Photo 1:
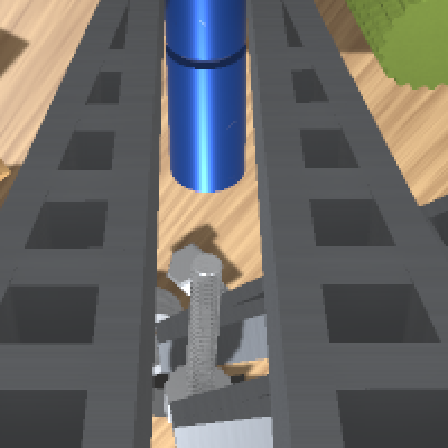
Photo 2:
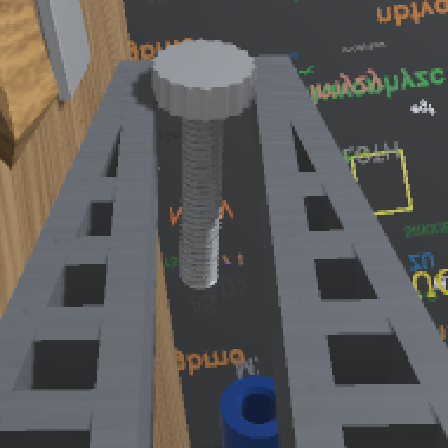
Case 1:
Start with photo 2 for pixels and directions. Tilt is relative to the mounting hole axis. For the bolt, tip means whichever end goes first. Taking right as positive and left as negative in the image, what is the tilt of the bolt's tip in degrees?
-3°

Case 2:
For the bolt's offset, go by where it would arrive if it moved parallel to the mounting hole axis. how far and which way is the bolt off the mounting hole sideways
7 mm left

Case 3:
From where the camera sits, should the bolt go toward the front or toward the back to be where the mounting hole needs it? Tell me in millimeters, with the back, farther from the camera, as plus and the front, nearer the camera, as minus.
+1 mm

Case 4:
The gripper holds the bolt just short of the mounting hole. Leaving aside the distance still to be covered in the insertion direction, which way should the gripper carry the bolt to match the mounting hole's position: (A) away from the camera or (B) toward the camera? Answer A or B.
A

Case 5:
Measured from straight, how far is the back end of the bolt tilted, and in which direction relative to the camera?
4°, away from the camera

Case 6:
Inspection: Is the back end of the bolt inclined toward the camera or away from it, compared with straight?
The back end is inclined 4° away from the camera.
